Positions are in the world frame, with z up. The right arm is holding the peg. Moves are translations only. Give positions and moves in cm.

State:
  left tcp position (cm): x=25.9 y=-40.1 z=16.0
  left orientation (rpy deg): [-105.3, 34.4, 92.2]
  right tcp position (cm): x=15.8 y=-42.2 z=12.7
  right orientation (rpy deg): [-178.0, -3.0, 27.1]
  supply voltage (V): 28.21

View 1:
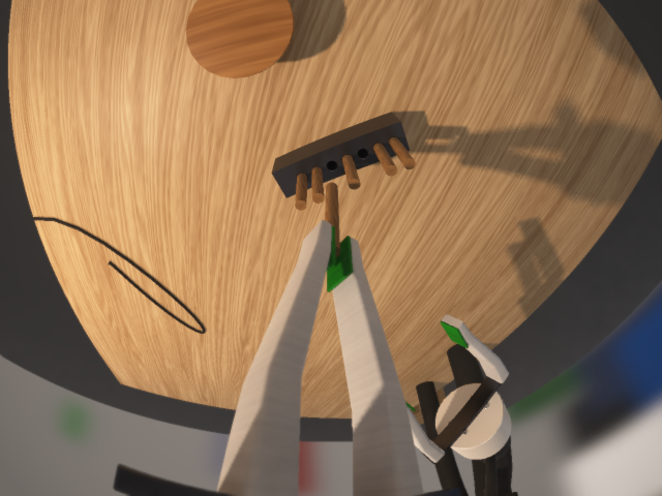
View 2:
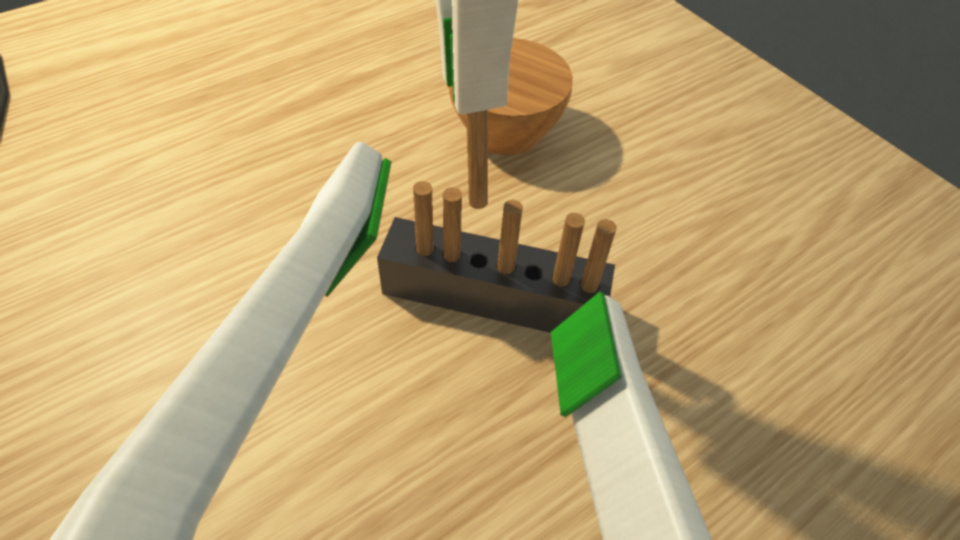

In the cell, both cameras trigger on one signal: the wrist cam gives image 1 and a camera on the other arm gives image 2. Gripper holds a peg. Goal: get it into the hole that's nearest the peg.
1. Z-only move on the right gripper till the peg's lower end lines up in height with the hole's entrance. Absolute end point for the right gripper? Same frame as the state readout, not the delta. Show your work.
Now at x=15.8 y=-42.2 z=12.7
Move by x=0.0 y=0.0 z=-3.8
x: 15.8 + 0.0 = 15.8
y: -42.2 + 0.0 = -42.2
z: 12.7 - 3.8 = 8.9
=> x=15.8 y=-42.2 z=8.9
